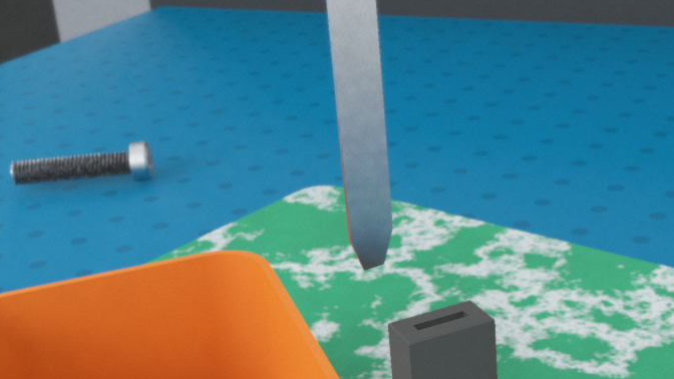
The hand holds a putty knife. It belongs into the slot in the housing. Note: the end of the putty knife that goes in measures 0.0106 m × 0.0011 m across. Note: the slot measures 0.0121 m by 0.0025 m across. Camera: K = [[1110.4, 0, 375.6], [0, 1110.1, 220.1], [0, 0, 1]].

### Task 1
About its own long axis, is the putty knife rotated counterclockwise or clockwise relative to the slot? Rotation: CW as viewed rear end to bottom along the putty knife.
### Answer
counterclockwise

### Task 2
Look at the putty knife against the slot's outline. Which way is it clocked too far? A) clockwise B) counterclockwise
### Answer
B

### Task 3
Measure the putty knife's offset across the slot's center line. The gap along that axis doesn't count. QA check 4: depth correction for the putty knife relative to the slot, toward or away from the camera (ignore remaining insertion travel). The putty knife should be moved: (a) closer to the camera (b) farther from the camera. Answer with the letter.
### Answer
a

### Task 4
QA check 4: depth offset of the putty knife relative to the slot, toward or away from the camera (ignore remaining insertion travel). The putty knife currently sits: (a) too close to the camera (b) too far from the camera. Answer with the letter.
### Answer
b
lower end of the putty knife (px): [373, 267]
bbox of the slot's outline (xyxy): [412, 310, 469, 330]
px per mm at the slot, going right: 4.8
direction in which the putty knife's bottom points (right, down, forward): [0.07, 0.92, 0.39]
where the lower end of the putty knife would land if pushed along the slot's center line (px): [375, 293]
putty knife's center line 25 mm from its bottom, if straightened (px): [364, 160]
